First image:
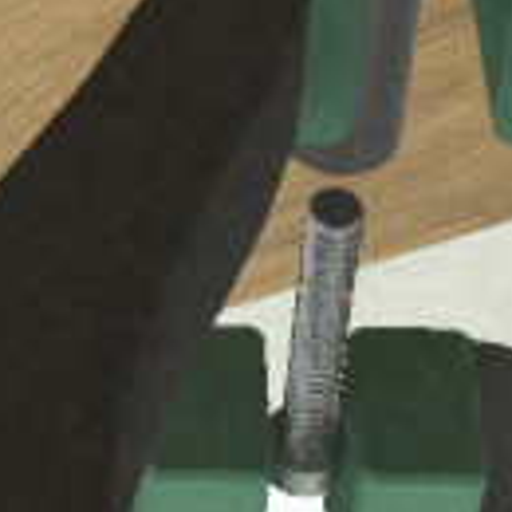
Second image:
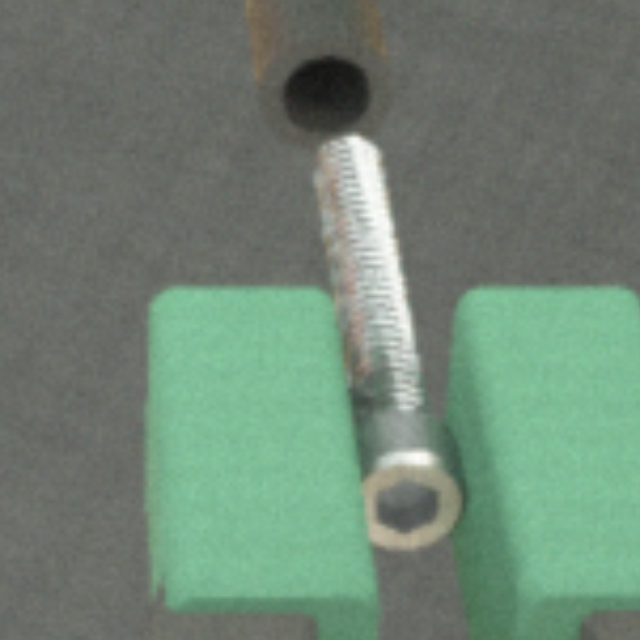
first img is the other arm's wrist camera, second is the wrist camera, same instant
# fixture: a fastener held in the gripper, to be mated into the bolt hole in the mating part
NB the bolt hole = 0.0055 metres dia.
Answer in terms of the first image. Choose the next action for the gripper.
It's lined up and straight, so slide it straight in.

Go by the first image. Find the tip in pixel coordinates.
(336, 208)

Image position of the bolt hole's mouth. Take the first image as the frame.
(338, 125)

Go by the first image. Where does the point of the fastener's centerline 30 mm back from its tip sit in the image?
(303, 454)

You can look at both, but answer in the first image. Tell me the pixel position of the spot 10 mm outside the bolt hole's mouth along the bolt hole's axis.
(327, 220)

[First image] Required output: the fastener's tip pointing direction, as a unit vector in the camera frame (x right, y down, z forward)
[0.01, -0.74, -0.67]

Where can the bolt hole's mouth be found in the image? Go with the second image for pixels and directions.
(326, 95)

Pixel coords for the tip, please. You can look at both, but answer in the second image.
(347, 163)

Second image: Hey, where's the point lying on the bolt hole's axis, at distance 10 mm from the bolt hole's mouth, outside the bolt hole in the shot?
(342, 183)

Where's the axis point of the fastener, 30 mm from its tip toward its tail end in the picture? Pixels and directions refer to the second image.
(403, 487)

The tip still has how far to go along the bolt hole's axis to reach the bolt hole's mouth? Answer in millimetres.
8.3 mm

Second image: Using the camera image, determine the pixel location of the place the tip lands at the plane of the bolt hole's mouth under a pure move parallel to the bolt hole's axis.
(334, 91)

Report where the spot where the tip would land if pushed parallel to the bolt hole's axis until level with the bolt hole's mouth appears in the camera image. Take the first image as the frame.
(346, 129)
